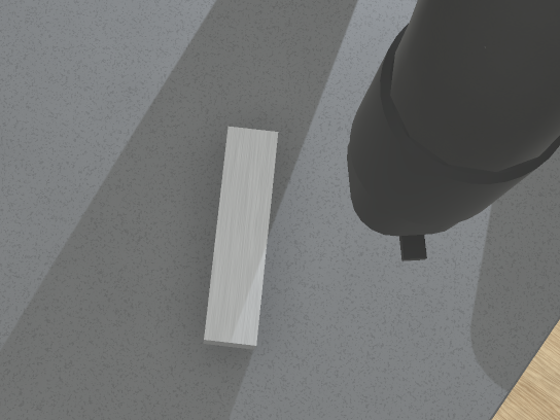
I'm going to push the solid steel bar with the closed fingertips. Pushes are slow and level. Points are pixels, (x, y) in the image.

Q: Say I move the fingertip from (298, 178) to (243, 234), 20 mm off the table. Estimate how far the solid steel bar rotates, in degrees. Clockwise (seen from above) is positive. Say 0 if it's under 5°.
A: -10
